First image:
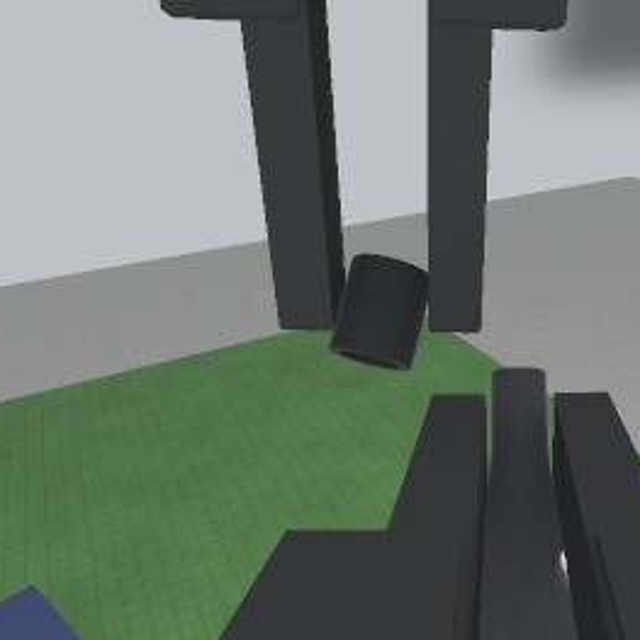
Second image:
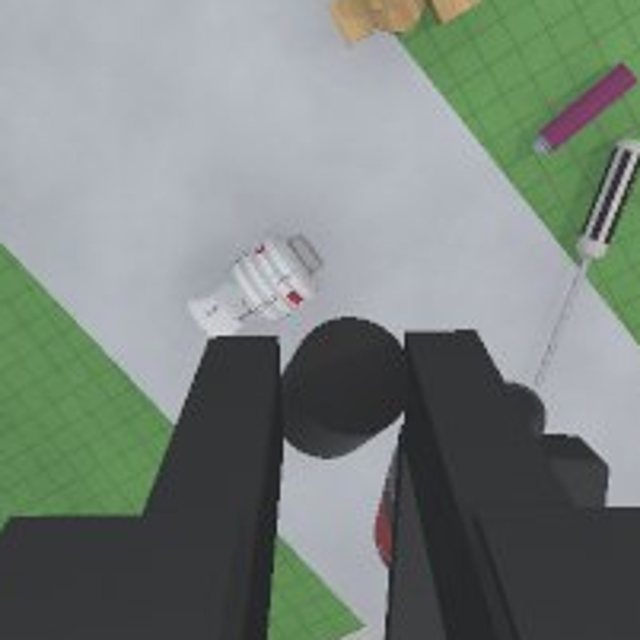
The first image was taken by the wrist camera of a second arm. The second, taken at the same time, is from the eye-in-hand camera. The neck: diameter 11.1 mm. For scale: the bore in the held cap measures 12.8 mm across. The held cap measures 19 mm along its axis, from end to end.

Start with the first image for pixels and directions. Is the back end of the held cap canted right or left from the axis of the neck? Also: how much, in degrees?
right, 13°
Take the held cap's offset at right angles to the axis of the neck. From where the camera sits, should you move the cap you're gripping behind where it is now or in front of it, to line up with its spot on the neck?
In front
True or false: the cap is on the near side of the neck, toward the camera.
False
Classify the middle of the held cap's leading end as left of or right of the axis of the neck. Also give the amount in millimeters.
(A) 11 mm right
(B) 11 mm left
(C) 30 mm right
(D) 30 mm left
D
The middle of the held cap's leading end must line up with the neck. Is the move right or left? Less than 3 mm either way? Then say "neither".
right
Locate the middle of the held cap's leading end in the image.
(369, 360)
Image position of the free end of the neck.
(518, 372)
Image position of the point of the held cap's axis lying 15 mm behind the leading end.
(387, 290)
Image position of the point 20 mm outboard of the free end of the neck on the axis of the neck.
(517, 278)
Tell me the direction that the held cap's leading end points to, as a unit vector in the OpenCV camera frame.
[-0.22, 0.96, -0.14]
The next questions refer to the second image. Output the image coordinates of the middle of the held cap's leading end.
(324, 406)
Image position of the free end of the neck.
(511, 414)
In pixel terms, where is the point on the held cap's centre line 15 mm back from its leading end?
(346, 382)
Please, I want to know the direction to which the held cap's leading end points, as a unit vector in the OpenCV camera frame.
[-0.16, 0.29, 0.94]
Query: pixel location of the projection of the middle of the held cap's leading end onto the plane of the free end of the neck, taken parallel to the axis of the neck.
(324, 410)
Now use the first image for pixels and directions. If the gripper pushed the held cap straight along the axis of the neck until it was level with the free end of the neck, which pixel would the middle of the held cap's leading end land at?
(369, 373)
